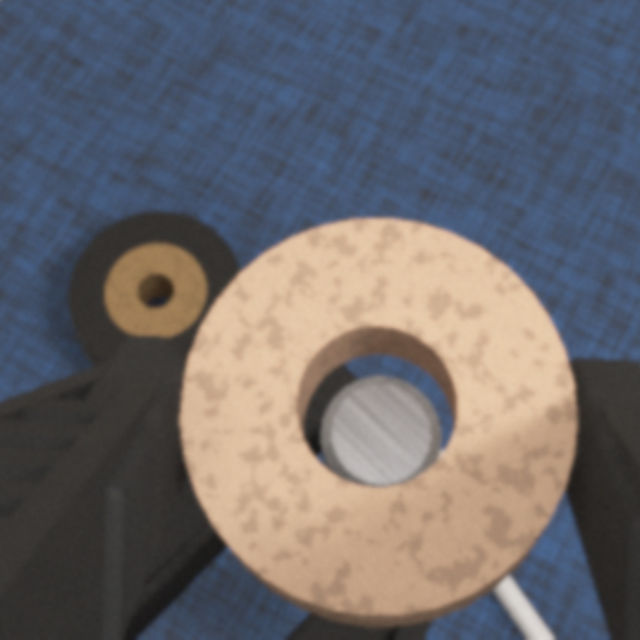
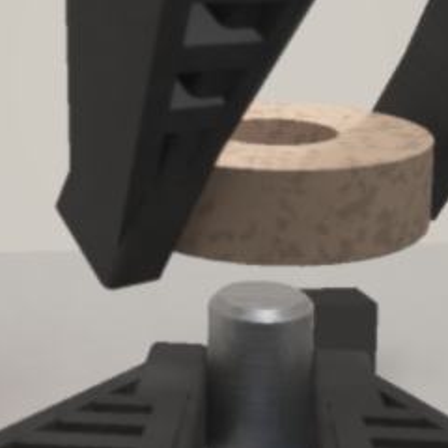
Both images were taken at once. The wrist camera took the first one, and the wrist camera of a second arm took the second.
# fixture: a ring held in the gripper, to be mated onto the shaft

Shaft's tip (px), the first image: x=381, y=433
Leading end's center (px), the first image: x=378, y=428
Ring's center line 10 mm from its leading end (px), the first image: x=376, y=404
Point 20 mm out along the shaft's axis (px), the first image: x=383, y=383
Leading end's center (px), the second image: x=272, y=216
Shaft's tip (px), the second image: x=261, y=294
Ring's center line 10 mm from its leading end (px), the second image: x=274, y=131
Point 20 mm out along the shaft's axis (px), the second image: x=266, y=128
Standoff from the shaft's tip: 10.0 mm
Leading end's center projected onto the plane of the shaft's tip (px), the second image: x=269, y=299
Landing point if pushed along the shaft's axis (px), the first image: x=377, y=451

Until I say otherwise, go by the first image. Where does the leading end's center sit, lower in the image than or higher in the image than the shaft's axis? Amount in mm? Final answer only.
Lower, 1.8 mm

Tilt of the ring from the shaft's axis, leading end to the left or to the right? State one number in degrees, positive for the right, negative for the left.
+1

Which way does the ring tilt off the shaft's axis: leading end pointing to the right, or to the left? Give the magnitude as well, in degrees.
Right, 1 degree

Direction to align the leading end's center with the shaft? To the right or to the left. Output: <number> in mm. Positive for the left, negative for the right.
-0.4

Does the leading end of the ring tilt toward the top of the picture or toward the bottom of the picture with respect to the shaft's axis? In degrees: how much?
Up, 1 degree

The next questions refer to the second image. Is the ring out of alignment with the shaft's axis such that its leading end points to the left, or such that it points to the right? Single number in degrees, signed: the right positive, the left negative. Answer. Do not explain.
+1
